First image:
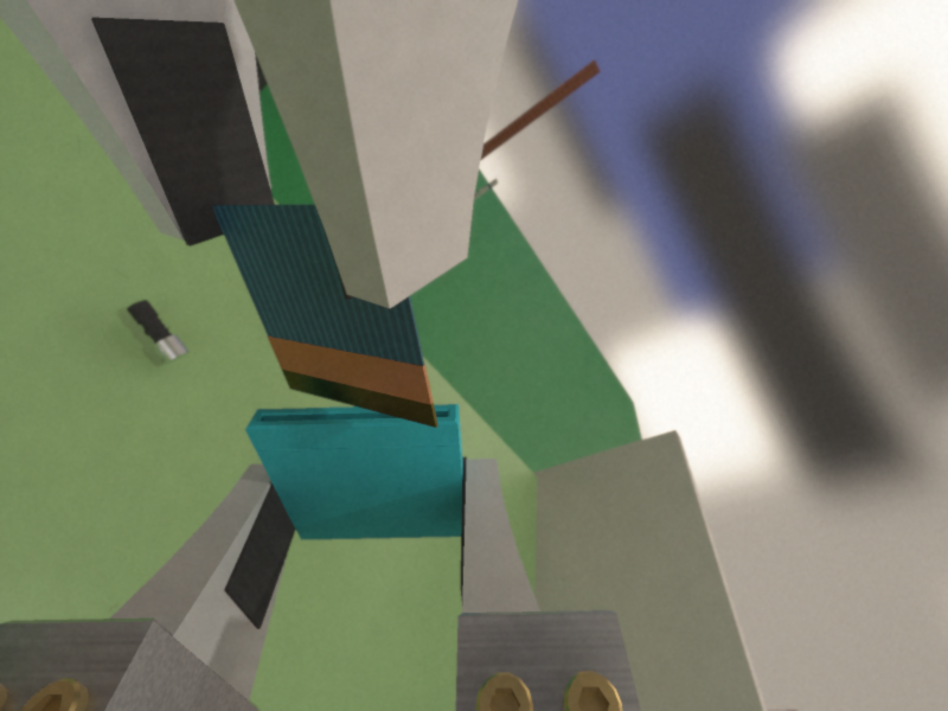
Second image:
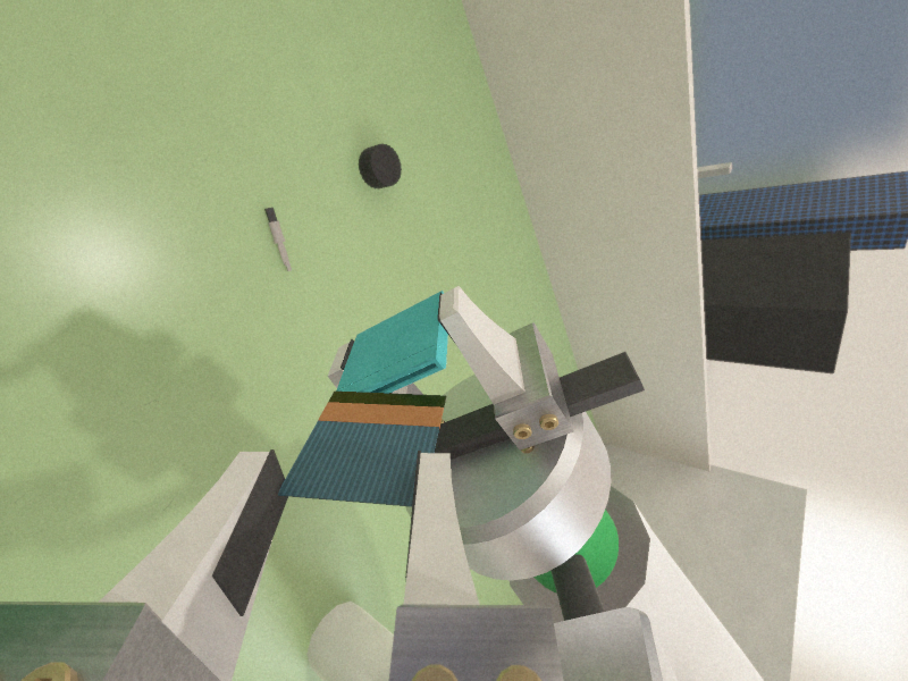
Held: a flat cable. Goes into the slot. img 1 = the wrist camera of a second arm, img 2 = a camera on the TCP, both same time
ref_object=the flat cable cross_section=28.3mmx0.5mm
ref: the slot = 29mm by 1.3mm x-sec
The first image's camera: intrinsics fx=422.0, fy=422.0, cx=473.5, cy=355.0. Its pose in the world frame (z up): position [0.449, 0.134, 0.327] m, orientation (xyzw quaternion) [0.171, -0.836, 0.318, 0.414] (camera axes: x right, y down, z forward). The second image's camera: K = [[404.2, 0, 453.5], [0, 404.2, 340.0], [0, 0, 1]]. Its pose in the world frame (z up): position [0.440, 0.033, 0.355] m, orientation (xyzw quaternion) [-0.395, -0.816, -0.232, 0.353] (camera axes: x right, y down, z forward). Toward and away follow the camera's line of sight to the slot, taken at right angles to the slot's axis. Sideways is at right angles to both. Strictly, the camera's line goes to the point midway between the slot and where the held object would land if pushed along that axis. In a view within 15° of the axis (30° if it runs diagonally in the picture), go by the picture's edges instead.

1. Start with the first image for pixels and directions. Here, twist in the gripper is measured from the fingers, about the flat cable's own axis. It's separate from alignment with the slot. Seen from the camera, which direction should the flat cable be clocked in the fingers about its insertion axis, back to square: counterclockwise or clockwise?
clockwise
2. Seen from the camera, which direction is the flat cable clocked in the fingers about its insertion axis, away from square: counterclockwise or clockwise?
counterclockwise
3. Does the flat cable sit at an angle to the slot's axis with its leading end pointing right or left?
Right
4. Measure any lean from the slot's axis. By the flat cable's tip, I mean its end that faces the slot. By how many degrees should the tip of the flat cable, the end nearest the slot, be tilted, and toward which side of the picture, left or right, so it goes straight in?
2.8° to the left
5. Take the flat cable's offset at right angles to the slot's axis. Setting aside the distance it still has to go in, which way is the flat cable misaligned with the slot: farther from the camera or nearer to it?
Nearer
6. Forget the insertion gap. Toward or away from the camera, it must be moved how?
Away from the camera
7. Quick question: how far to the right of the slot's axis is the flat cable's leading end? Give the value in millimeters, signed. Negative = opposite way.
0.8
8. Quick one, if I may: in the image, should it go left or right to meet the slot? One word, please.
left
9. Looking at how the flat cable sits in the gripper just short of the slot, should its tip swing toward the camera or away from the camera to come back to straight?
Its tip should swing 6.0° away from the camera.
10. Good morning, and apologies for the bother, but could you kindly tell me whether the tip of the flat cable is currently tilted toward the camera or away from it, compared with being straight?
Toward
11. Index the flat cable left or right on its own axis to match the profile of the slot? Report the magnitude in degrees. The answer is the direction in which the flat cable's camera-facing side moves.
Right, 26.5°
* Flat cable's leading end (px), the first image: (357,405)
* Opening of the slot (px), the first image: (353,414)
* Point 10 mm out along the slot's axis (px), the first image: (339,363)
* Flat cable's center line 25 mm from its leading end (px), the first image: (301,241)
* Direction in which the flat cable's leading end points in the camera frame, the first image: [0.12, 0.84, 0.53]
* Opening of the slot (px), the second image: (386,387)
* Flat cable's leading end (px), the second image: (389,393)
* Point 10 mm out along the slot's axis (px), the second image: (379,417)
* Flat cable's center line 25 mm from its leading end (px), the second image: (354,481)
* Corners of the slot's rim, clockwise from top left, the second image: (339,406), (433,363), (436,367), (342,409)
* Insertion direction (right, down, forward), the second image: [0.02, -0.60, 0.80]
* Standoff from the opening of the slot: 2.3 mm
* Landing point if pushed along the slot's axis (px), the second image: (390,387)
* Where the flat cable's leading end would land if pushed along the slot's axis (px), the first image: (360,416)
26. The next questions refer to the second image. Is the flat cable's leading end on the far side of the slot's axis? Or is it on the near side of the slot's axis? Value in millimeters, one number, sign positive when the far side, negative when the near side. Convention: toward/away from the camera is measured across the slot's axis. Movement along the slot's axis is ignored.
-0.4
